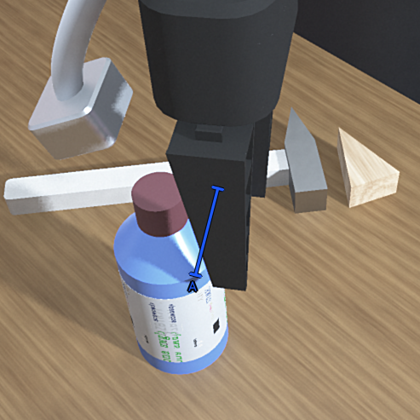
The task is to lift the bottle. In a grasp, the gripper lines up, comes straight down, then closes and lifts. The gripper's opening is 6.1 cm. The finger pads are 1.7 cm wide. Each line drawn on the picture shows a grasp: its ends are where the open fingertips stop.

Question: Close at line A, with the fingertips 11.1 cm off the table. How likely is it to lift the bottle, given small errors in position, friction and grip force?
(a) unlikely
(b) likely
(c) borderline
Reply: a
